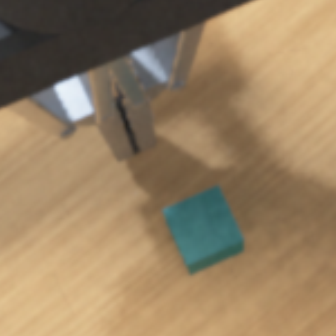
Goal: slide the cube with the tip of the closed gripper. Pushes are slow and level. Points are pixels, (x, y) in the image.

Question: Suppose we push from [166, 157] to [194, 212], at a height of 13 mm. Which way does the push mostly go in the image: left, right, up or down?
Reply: down

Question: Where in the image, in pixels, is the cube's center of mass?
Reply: [204, 231]

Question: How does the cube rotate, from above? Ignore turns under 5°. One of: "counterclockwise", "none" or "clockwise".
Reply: none
